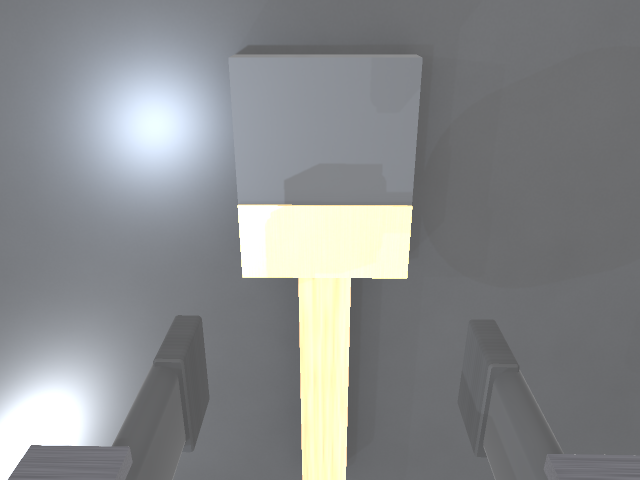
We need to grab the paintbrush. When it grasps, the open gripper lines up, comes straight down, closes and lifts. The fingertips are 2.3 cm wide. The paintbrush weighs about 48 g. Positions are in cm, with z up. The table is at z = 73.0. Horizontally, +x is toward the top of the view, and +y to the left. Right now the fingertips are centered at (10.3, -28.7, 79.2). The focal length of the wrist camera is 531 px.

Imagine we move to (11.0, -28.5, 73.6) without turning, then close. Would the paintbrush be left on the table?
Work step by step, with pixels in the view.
Open fingertips: (231, 245) and (419, 248)
Their height above the table: 0.6 cm
Way in: clear.
The fingers overlap it by 0.7 cm from their tips.
Width at the pads: 5.5 cm
Once gripped, the pads press on it head-on.
Weight: about 48 g
Center of mass: (324, 256), 0.2 cm horizontally from the middle of where it's gripped
The pads can hold that.
Answer: No.

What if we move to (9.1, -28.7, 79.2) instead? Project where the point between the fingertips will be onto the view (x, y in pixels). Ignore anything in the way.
(333, 398)

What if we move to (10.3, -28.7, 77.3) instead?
(333, 319)

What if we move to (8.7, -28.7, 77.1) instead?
(332, 362)
